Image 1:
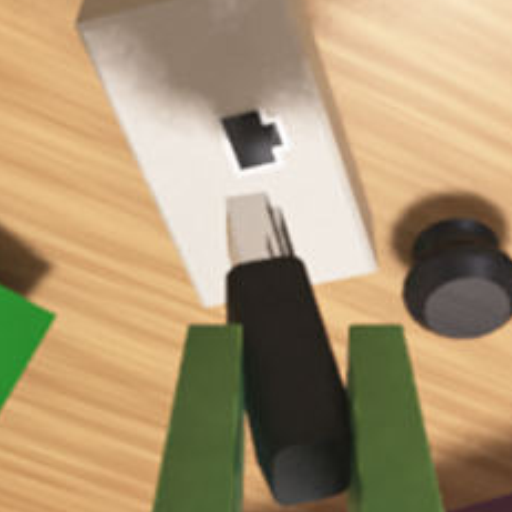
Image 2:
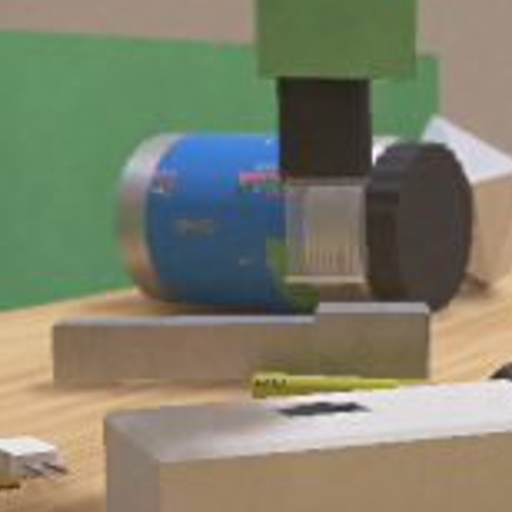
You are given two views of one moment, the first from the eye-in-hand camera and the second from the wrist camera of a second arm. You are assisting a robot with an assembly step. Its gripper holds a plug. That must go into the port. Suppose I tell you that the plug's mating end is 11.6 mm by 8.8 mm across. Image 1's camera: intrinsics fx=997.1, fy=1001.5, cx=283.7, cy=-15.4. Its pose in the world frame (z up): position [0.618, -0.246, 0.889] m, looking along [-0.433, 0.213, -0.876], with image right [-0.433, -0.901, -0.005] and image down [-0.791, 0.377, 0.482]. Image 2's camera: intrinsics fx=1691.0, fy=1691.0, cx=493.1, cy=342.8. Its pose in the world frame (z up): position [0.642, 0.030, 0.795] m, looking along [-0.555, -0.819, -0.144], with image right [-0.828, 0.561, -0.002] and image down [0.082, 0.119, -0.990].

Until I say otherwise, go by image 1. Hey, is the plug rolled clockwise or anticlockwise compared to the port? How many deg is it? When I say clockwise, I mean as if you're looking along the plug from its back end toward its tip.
16 deg clockwise
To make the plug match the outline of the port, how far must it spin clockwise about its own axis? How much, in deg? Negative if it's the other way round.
-16
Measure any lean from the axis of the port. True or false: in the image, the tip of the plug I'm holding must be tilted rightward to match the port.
True
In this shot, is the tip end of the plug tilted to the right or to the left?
It's tilted to the left.
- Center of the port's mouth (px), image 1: [249, 140]
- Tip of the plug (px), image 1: [246, 221]
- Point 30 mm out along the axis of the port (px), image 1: [241, 264]
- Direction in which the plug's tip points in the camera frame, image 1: [-0.21, -0.48, 0.85]
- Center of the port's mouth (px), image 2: [323, 409]
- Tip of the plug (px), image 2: [326, 279]
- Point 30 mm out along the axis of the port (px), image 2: [320, 211]
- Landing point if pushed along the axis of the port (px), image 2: [328, 409]
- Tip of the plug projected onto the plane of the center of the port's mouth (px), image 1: [250, 144]
